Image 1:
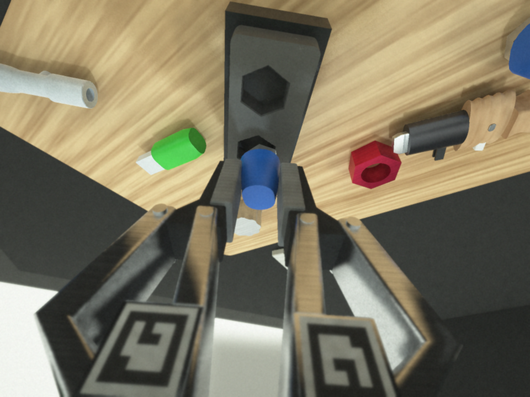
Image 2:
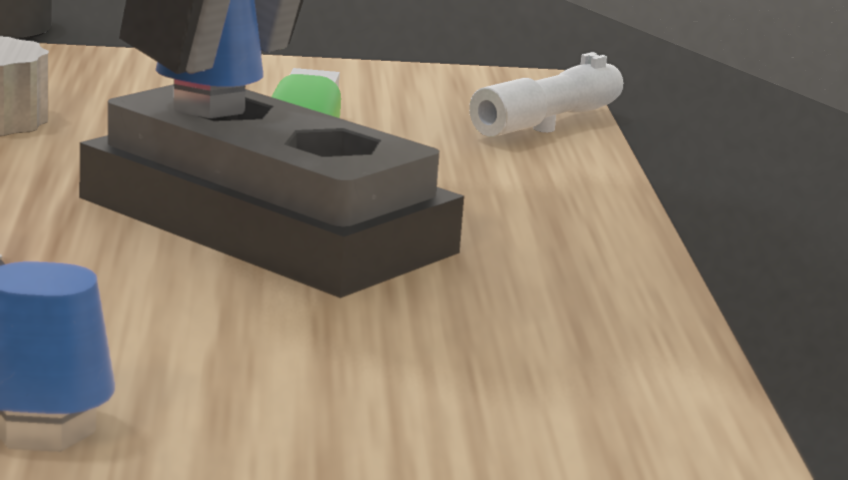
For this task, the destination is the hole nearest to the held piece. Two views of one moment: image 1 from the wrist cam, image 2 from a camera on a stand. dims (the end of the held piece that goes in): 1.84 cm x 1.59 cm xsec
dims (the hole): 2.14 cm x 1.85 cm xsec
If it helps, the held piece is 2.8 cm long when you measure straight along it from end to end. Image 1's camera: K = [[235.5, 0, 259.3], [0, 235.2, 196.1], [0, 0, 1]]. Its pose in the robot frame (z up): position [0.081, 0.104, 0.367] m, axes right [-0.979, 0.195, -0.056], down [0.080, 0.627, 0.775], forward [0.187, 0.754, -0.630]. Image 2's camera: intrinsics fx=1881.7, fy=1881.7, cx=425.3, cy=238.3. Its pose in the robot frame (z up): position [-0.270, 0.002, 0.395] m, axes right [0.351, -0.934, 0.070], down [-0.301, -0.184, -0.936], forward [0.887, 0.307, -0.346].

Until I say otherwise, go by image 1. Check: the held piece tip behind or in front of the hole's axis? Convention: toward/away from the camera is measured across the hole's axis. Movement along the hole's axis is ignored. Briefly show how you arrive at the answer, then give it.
Image 1: leading end at (261, 157), hole at (255, 152)
Image 2: leading end at (208, 106), hole at (226, 107)
Let g be the gap along the axis, d the offset away from image 1's camera, and s the offset to the right in image 1
s ≈ 3.4 mm
In image 1 it looks 2.0 mm out along the axis: 0.65 g + 0.76 d - 0.02 s = 2.0
In image 2 it looks 0.0 mm out along the axis: 0.96 g + 0.19 d - 0.22 s = 0.0
Solving: g = 0.3 mm, d = 2.5 mm
=> Behind

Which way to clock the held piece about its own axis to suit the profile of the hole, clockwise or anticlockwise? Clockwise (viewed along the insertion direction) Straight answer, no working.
Clockwise
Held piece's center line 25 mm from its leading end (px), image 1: (259, 192)
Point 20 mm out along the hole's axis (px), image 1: (252, 180)
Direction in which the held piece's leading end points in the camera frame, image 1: [0.06, -0.77, 0.63]
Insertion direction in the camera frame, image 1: [0.06, -0.77, 0.63]
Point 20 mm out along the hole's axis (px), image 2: (229, 22)
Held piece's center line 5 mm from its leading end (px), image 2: (209, 85)
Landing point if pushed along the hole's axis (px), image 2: (208, 108)
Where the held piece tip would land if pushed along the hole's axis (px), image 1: (261, 156)

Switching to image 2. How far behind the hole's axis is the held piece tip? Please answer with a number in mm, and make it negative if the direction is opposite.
-1.0

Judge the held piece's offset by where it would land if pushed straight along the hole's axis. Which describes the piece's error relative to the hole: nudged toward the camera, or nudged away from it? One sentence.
It's nudged toward the camera.
